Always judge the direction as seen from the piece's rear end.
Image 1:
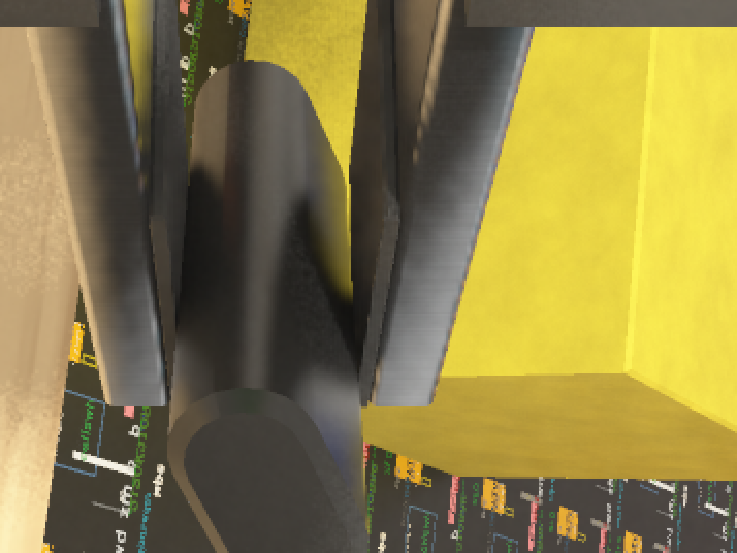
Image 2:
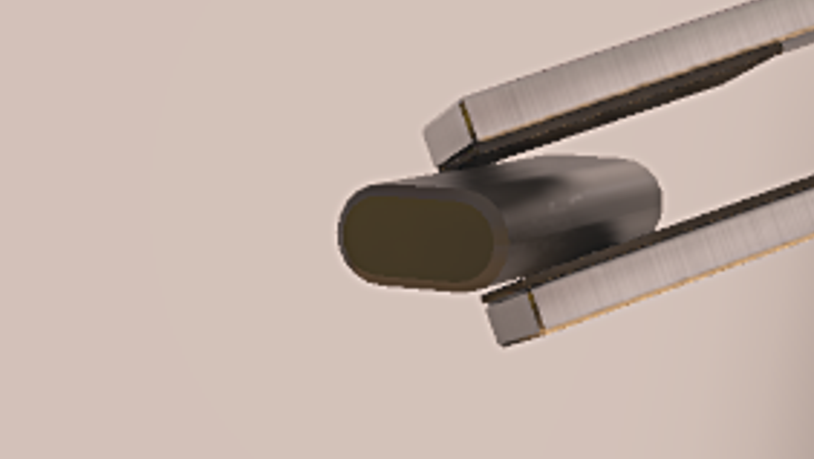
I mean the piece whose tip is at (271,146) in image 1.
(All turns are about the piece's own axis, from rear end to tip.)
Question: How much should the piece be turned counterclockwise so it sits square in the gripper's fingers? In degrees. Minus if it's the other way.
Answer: -23
